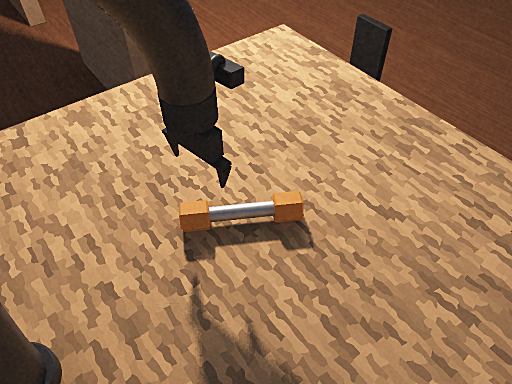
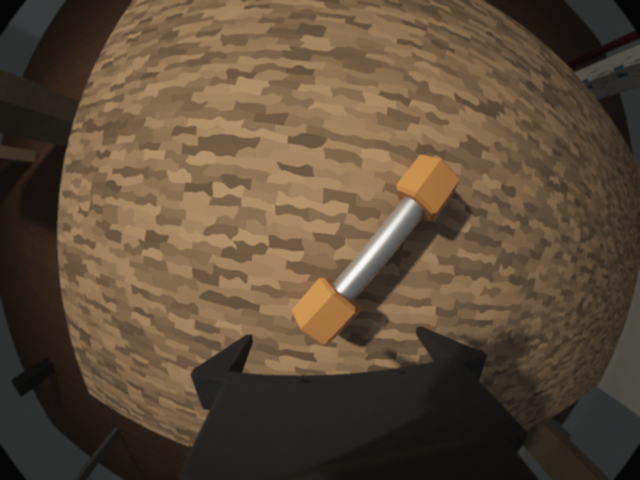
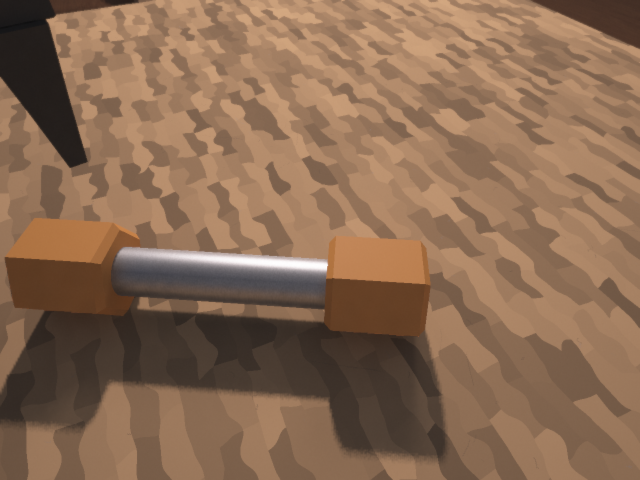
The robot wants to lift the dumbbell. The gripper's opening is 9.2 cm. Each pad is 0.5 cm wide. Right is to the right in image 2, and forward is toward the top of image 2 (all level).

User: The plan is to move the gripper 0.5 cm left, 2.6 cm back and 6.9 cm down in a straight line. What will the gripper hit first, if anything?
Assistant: Nothing
